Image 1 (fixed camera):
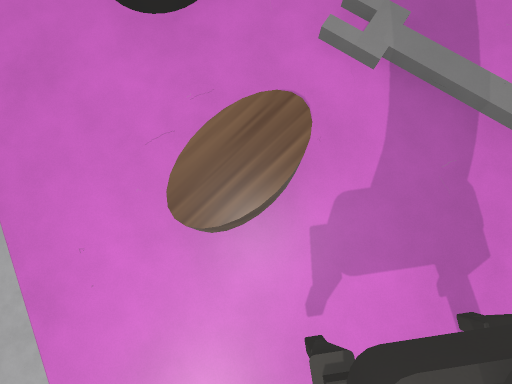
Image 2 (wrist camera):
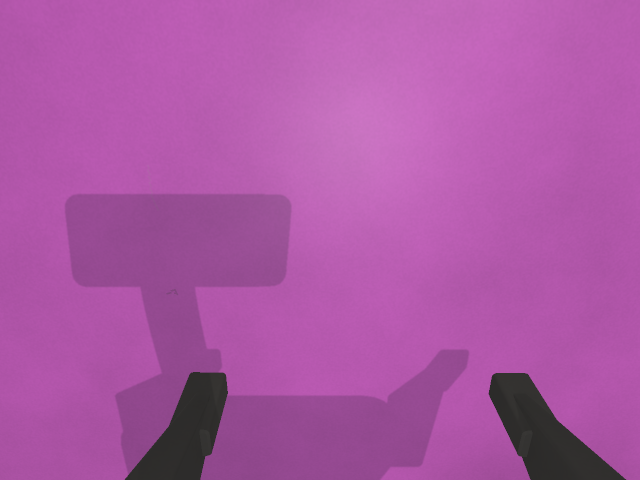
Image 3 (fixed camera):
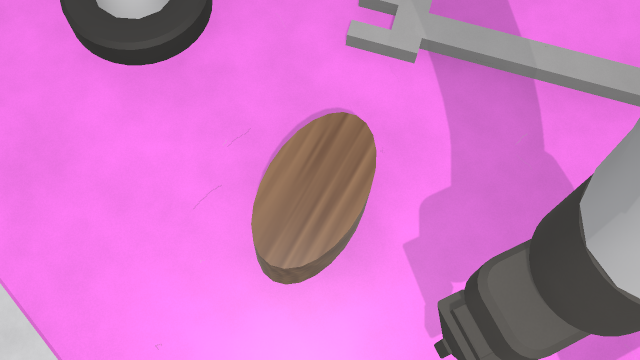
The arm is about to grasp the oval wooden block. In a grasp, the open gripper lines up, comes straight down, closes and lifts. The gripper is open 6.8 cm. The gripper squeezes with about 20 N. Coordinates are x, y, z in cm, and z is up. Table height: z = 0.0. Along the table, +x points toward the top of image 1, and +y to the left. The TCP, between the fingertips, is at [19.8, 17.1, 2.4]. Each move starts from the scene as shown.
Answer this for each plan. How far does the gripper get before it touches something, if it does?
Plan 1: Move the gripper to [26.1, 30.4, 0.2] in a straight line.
About 11.5 cm
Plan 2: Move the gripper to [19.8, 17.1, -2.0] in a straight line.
About 2.5 cm
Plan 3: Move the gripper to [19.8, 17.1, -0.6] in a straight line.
About 2.5 cm
